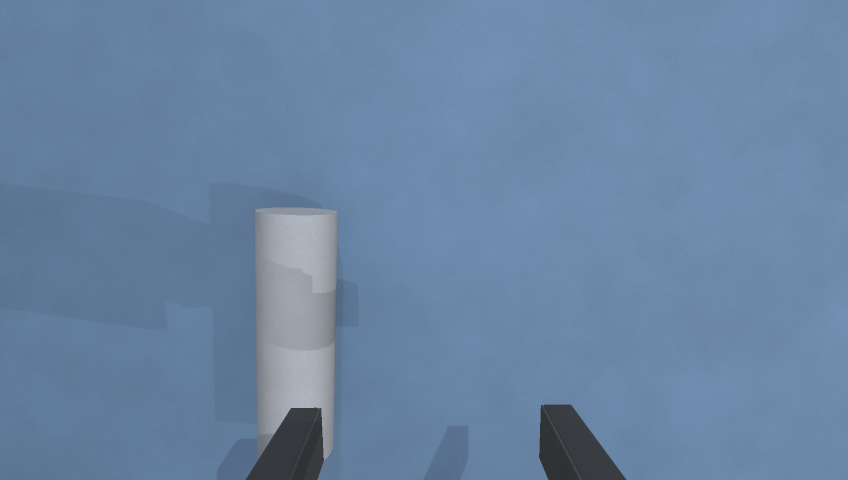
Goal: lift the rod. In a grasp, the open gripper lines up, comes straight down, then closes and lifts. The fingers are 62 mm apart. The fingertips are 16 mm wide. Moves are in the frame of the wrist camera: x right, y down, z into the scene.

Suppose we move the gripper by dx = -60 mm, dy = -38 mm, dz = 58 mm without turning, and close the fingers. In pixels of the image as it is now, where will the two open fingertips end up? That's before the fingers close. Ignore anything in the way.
(209, 282) and (359, 280)

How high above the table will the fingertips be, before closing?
7 mm

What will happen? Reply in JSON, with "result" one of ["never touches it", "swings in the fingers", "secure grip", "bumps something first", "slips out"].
{"result": "secure grip"}

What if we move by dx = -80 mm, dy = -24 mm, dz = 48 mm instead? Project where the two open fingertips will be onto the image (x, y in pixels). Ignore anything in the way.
(147, 320) and (305, 318)

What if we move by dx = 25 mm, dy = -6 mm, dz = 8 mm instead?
(411, 403) and (616, 400)

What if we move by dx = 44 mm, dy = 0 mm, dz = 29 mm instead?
(466, 398) and (642, 395)

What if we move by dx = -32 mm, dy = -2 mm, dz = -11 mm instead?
(190, 445) and (427, 442)

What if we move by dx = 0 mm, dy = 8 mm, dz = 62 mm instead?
(356, 390) and (501, 388)

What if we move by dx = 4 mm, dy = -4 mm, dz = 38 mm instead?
(356, 379) and (522, 377)
